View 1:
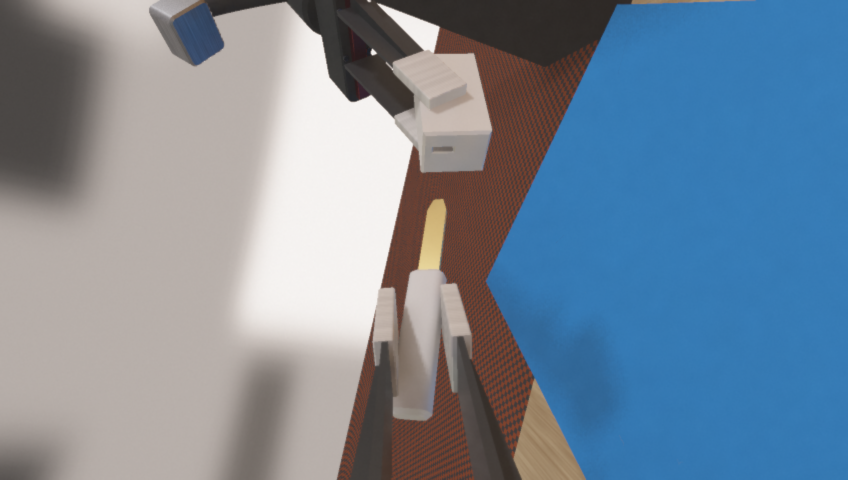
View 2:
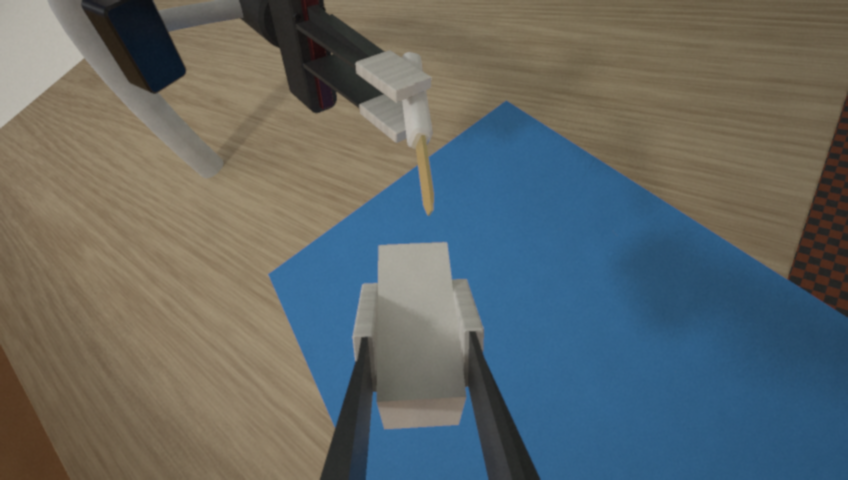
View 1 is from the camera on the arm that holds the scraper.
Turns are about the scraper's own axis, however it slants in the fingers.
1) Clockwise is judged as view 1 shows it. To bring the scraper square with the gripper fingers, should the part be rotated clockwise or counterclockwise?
clockwise
